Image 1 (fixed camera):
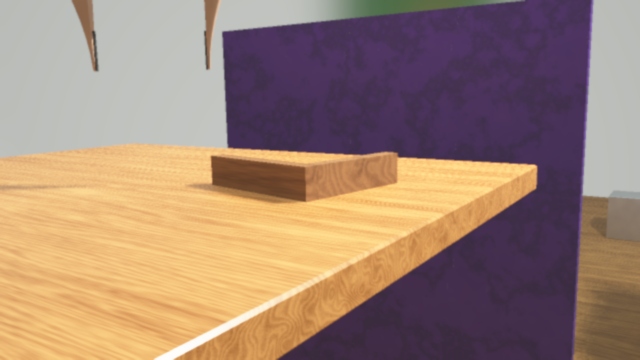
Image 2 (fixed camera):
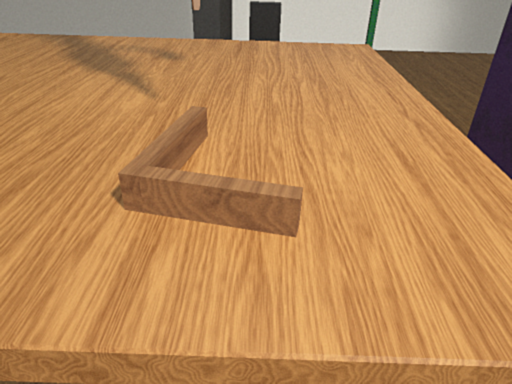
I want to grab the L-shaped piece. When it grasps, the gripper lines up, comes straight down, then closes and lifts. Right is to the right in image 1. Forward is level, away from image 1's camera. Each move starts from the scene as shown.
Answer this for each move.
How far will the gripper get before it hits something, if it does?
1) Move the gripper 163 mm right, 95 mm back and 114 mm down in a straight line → About 166 mm
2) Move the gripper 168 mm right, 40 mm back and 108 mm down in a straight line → About 173 mm
